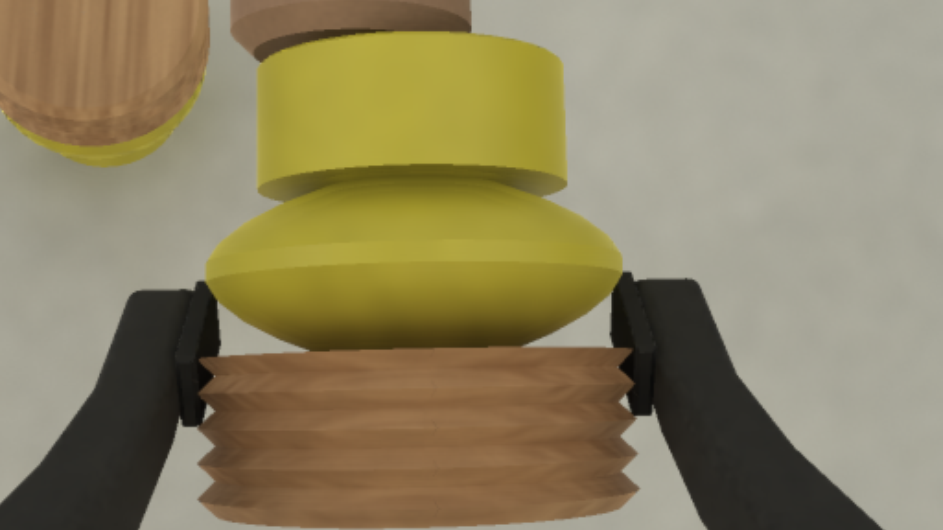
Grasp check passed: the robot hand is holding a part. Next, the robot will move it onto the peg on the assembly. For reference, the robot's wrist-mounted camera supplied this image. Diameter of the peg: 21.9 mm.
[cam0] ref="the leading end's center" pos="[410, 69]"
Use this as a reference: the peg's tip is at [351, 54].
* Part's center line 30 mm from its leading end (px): [417, 397]
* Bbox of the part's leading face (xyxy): [256, 30, 563, 101]
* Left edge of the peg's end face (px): [253, 55]
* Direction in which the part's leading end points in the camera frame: [-0.02, -0.99, 0.13]
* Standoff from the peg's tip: 1 mm
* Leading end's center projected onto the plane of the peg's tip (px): [410, 59]
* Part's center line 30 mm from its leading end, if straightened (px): [417, 397]
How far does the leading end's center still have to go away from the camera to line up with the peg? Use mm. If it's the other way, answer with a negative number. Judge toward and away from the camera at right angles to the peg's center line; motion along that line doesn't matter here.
-2
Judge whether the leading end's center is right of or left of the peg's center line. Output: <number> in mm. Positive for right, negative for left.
5
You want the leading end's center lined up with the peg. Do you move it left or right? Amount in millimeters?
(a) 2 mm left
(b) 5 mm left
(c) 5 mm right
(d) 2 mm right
b
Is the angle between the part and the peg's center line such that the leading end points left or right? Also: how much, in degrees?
0 degrees
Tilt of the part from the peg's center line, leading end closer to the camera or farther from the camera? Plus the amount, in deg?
0 degrees
